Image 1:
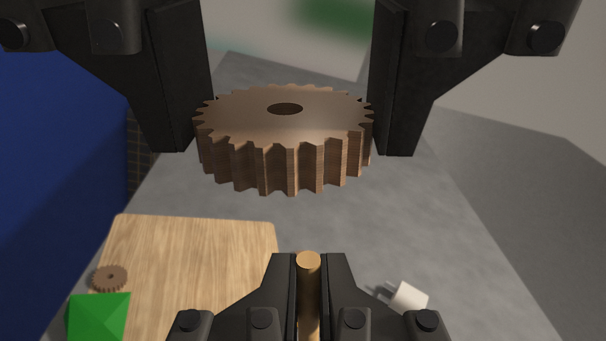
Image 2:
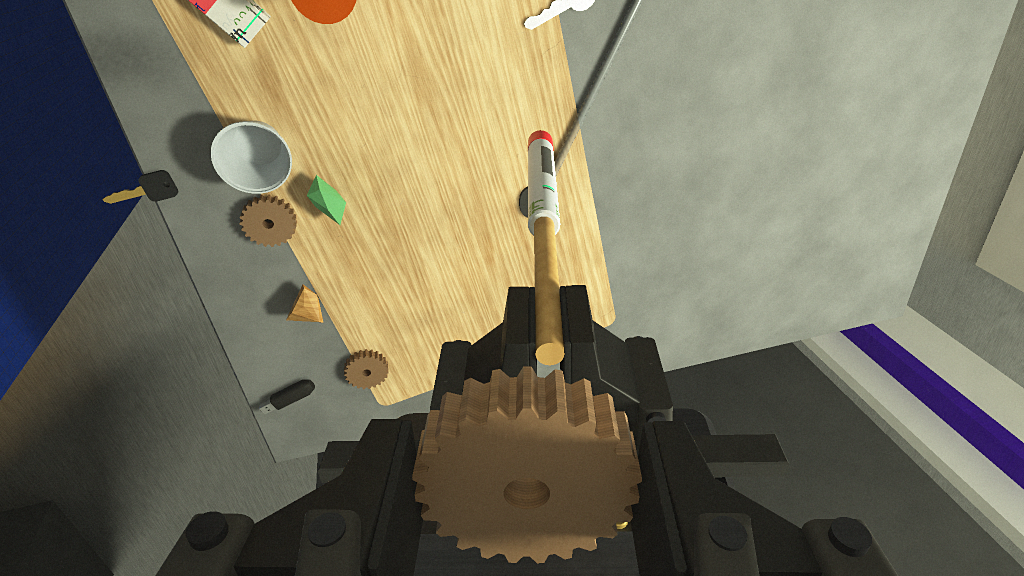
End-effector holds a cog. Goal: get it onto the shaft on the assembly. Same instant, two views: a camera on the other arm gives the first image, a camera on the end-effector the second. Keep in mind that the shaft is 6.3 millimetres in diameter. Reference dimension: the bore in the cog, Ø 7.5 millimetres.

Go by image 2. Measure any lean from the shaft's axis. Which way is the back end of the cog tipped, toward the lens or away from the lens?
Toward the lens

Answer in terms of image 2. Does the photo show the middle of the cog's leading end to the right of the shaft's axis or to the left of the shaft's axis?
left

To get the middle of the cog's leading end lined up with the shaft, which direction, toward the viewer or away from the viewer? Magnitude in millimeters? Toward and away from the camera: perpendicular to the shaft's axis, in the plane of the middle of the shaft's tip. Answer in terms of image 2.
3.5 mm away

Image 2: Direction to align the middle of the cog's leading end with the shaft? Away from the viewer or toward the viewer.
away
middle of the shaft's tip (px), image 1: [308, 259]
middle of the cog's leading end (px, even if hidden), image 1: [286, 149]
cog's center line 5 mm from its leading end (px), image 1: [285, 128]
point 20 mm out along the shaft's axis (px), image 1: [308, 196]
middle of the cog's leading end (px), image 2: [526, 449]
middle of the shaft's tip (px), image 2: [549, 354]
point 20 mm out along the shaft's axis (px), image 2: [553, 421]
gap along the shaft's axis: 30.0 mm
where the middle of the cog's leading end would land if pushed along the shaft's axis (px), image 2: [527, 342]
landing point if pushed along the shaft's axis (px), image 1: [290, 249]
